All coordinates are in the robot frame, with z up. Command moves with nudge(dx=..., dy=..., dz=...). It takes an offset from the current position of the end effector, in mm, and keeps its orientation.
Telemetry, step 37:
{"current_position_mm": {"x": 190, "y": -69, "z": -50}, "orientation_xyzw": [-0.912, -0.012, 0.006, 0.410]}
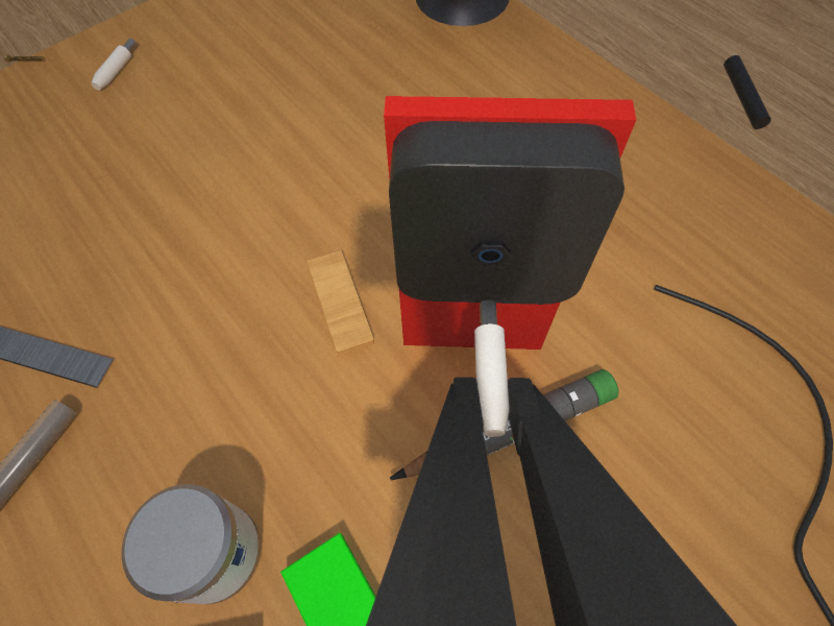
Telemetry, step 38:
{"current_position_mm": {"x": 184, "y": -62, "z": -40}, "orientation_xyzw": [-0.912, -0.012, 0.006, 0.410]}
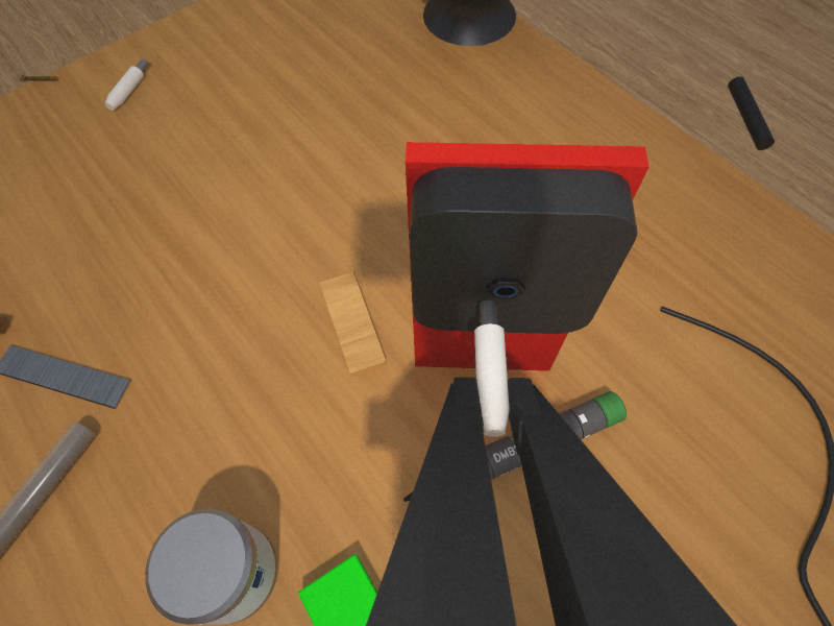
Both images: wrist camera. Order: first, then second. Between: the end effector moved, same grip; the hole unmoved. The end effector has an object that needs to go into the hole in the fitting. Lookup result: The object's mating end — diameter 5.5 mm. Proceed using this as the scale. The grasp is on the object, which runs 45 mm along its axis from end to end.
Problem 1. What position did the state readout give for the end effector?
{"x": 184, "y": -62, "z": -40}
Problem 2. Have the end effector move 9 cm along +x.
nudge(dx=90, dy=0, dz=0)
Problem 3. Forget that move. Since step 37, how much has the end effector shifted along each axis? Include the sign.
{"x": -6, "y": 7, "z": 10}
